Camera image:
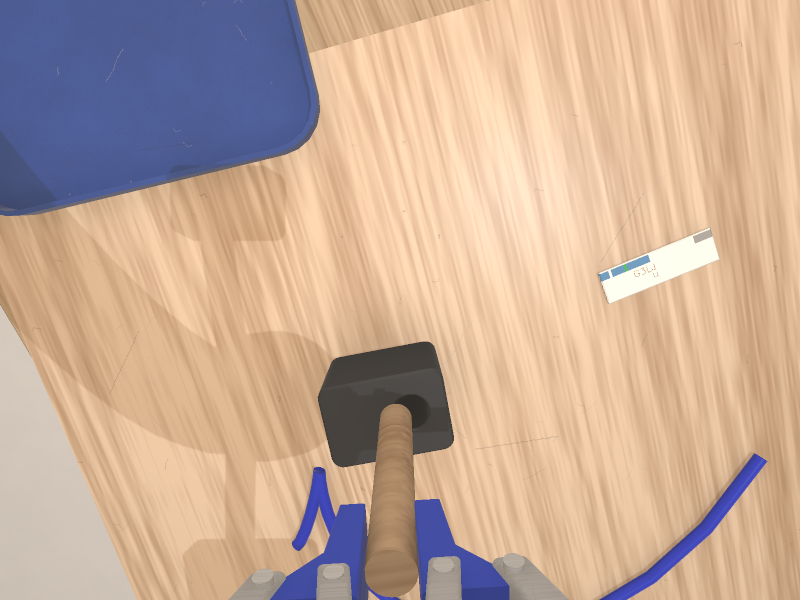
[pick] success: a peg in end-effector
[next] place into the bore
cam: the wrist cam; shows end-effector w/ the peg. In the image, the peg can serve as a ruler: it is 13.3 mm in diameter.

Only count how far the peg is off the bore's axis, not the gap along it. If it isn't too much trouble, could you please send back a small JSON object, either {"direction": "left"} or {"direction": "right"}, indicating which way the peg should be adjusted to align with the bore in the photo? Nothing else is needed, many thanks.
{"direction": "right"}
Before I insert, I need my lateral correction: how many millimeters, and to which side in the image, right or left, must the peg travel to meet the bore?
7 mm, right
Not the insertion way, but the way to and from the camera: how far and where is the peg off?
2 mm too close to the camera
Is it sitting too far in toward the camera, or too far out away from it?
Too far in toward the camera
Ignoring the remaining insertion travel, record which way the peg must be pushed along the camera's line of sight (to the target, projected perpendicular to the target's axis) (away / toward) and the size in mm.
Away, 2 mm
